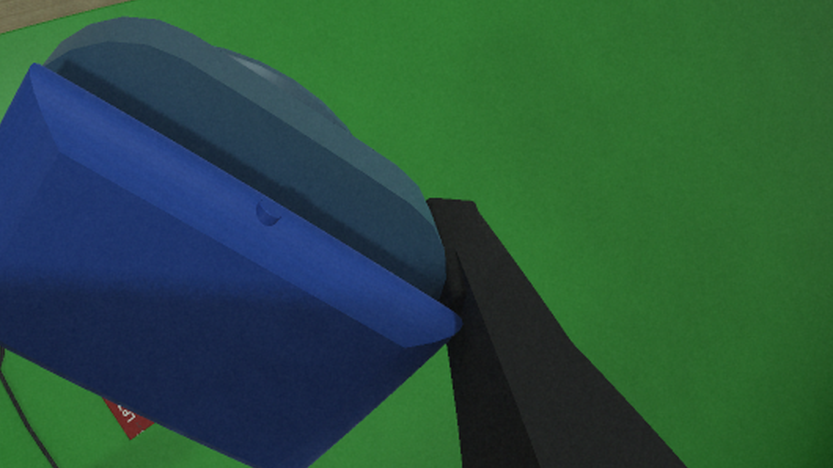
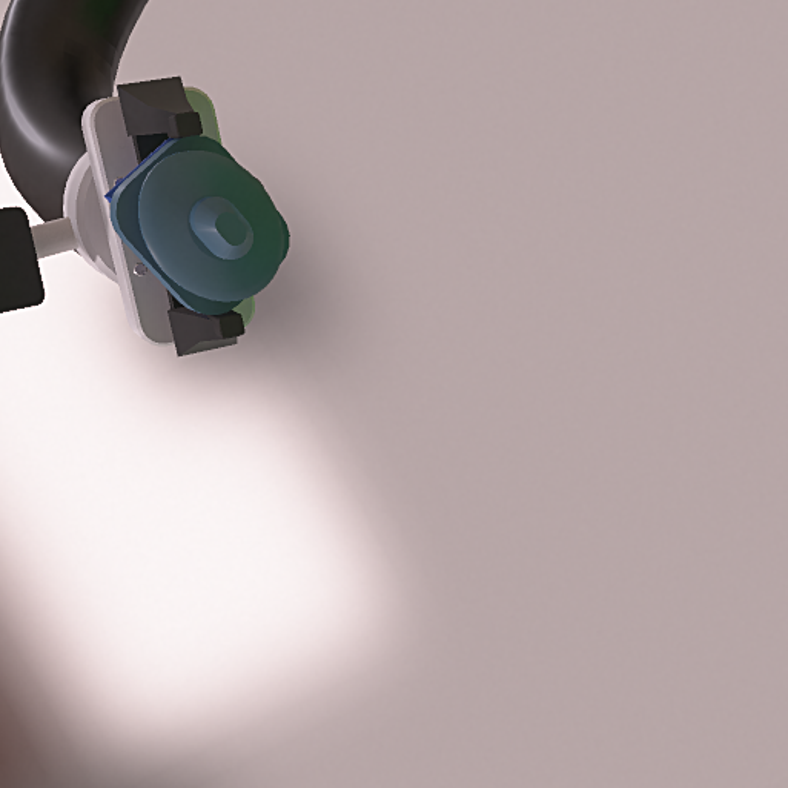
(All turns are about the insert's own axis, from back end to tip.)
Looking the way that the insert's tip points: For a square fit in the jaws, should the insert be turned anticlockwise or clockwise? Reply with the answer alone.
Anticlockwise
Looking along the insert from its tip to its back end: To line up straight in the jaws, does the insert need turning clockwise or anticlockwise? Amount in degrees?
30.4 degrees clockwise
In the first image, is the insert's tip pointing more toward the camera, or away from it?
Away
